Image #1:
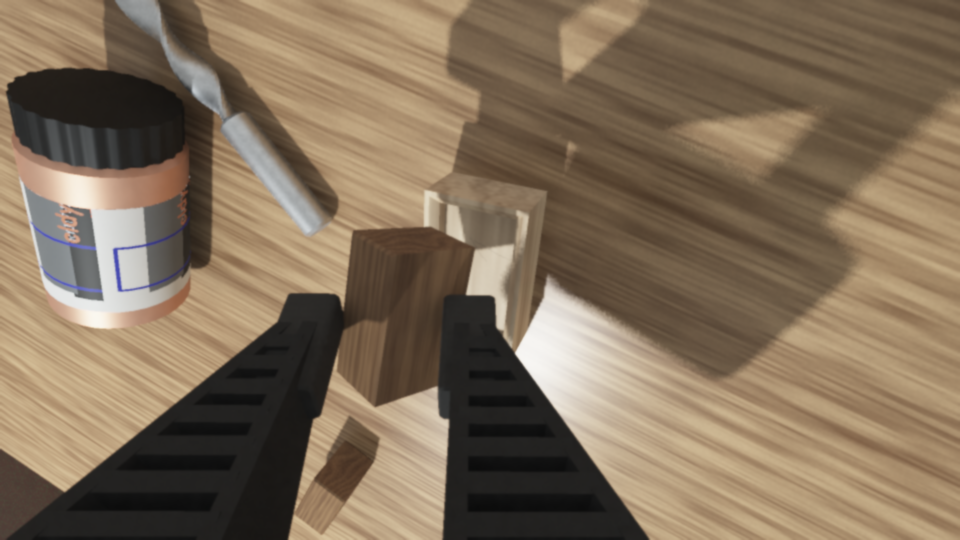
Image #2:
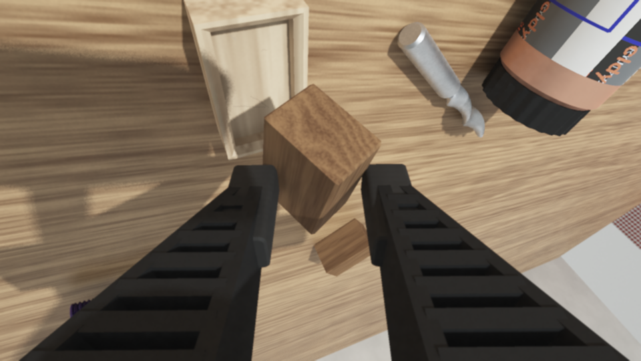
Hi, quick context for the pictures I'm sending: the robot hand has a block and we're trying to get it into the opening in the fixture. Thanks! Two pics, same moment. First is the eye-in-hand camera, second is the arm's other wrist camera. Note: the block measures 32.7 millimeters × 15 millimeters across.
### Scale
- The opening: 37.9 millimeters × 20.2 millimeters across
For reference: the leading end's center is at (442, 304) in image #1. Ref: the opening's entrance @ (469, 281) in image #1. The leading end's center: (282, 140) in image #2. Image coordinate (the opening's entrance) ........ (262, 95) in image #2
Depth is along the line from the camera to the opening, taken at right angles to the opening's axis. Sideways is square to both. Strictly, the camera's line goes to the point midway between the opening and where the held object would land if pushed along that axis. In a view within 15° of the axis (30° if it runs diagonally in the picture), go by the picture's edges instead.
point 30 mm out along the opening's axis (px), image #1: (413, 346)
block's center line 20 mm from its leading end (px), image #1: (366, 318)
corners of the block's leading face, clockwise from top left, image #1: (434, 229), (475, 249), (449, 378), (413, 351)
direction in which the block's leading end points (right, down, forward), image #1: [0.70, -0.09, 0.71]
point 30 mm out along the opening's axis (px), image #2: (301, 173)
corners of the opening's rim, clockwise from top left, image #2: (211, 36), (296, 22), (297, 135), (237, 150)
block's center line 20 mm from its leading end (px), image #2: (339, 192)
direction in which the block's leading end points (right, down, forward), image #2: [-0.72, -0.66, 0.20]
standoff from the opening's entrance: 16 mm
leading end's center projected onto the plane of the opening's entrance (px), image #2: (264, 101)
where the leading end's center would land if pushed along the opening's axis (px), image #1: (469, 273)
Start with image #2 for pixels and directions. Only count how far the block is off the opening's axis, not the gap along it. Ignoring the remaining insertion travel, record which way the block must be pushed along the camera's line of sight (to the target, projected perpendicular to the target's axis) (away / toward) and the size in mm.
Toward, 2 mm
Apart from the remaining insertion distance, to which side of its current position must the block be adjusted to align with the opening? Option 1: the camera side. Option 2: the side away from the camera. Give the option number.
1
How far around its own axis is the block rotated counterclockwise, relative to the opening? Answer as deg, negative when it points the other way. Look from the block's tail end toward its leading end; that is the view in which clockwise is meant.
1
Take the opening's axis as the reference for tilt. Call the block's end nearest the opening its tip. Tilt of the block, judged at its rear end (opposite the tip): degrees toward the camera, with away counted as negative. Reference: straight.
-20°
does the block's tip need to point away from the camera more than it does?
yes
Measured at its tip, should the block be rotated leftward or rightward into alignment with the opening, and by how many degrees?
Rightward, 20°
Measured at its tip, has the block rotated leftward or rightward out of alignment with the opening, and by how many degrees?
Leftward, 20°
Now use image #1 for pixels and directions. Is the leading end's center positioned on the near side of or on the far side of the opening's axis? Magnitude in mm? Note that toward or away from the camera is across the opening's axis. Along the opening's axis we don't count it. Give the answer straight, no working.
near side, 2 mm
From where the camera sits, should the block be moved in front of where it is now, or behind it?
behind
